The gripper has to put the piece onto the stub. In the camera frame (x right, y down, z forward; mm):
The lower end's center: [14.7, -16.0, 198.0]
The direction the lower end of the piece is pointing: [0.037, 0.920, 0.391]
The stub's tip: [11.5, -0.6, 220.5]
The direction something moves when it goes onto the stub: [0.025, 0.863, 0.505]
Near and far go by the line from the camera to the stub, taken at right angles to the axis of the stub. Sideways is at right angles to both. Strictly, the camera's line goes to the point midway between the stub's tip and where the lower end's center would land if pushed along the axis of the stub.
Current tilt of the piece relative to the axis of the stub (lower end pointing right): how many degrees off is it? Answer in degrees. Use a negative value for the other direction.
1

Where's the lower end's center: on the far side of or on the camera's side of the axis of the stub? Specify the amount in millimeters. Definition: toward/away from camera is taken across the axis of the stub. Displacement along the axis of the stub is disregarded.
Camera's side, 11.4 mm

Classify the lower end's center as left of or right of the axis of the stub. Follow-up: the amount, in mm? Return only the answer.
Right, 4.5 mm

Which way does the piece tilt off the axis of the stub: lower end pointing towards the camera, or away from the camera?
Towards
